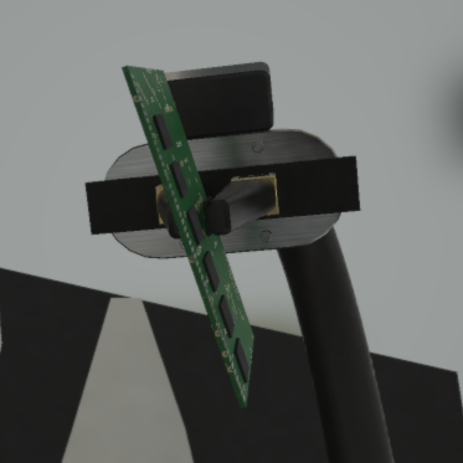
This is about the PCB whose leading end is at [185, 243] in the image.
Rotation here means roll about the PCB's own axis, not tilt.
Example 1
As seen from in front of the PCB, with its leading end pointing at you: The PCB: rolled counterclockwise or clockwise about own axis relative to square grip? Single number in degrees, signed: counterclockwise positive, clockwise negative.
13
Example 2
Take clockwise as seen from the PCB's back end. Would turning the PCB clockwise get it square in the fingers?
no
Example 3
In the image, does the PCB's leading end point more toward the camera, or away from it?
toward
